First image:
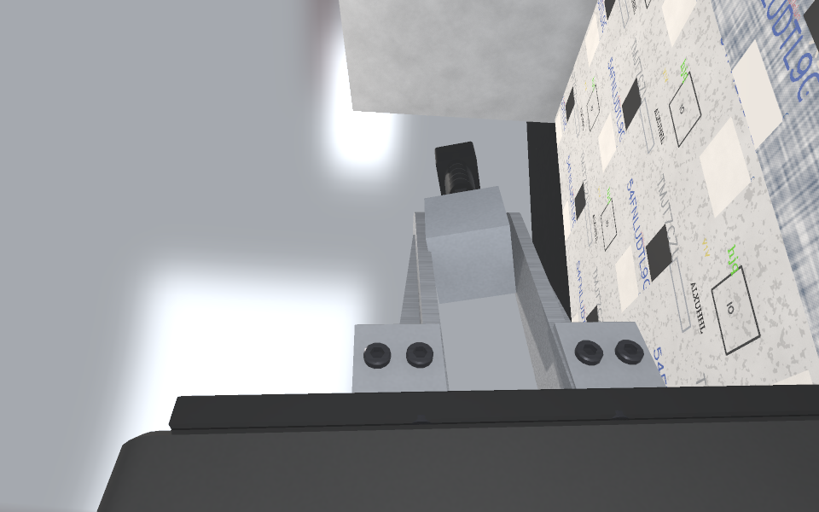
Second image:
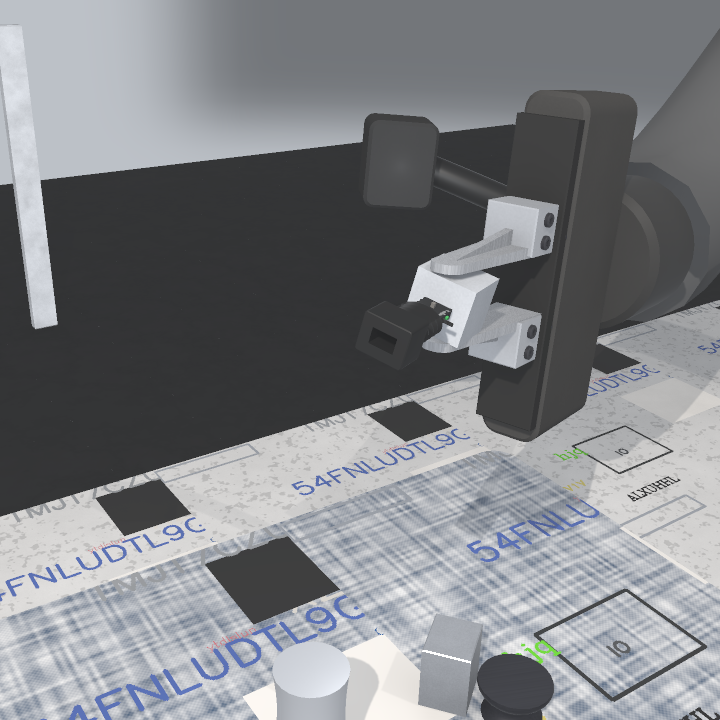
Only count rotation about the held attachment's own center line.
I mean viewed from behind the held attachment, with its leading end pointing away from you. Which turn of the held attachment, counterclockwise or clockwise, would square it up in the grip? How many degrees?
clockwise, 13 deg
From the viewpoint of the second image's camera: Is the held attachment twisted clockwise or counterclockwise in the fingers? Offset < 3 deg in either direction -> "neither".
clockwise
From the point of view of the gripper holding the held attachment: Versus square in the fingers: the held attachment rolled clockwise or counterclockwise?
counterclockwise
